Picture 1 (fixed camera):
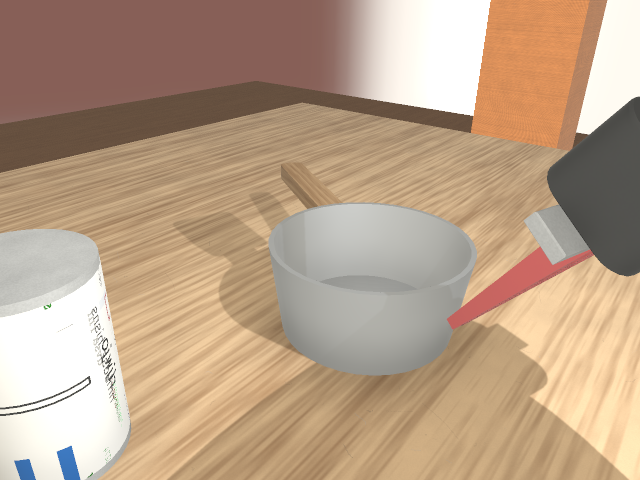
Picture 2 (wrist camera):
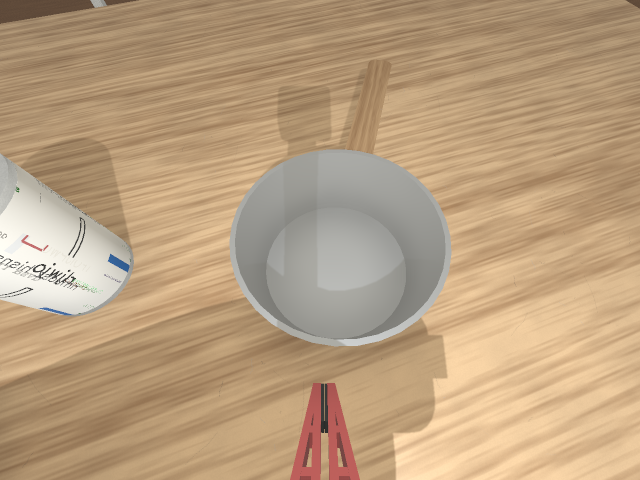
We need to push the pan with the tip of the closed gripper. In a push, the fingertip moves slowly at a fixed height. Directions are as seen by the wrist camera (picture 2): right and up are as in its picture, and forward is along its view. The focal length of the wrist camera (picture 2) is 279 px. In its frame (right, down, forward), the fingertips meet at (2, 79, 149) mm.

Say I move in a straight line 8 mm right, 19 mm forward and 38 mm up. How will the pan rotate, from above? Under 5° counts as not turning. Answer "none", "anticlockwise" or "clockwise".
none
